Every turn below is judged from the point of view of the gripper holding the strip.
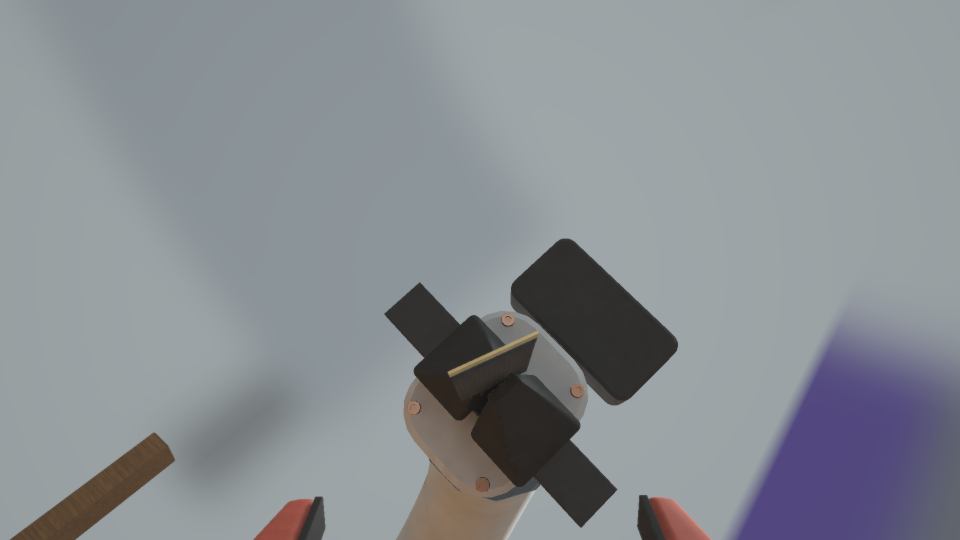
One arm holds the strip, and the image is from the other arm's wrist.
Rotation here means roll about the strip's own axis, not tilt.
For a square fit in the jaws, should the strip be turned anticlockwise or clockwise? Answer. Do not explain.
Clockwise
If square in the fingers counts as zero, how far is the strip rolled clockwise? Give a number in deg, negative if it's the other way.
-19
